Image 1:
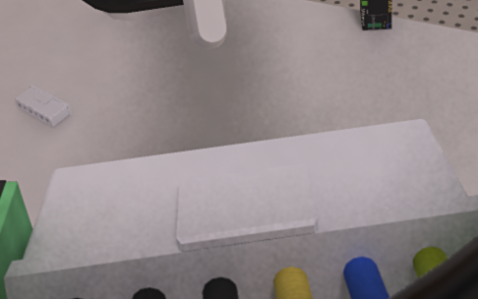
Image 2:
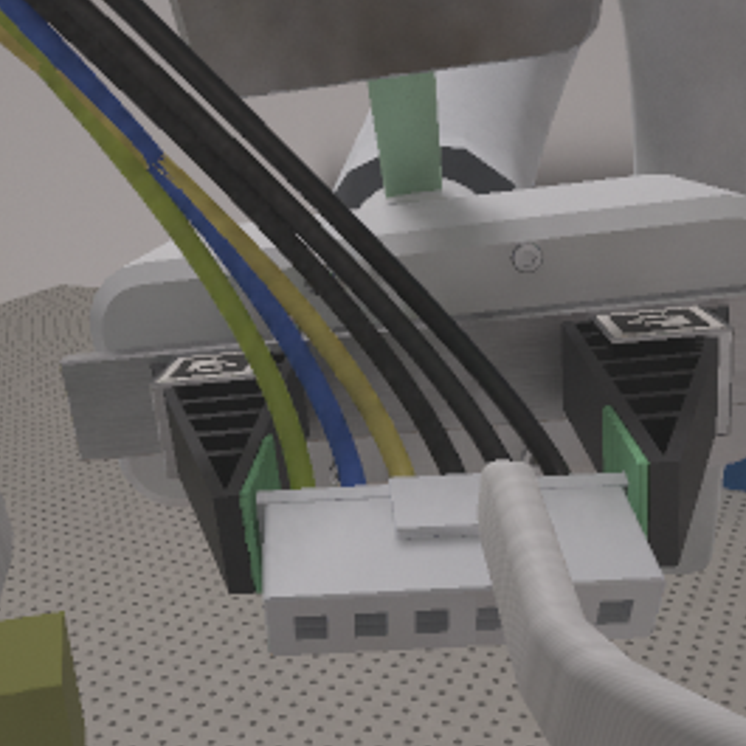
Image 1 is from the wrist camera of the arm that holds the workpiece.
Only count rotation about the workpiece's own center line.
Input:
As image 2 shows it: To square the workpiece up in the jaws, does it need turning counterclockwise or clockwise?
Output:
Counterclockwise
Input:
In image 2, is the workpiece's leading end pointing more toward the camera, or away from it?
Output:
Toward
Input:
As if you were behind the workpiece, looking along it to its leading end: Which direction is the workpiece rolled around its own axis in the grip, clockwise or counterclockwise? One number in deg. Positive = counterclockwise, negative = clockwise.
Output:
6
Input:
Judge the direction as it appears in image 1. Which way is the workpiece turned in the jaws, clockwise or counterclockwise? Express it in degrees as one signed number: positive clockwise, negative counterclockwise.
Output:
-6
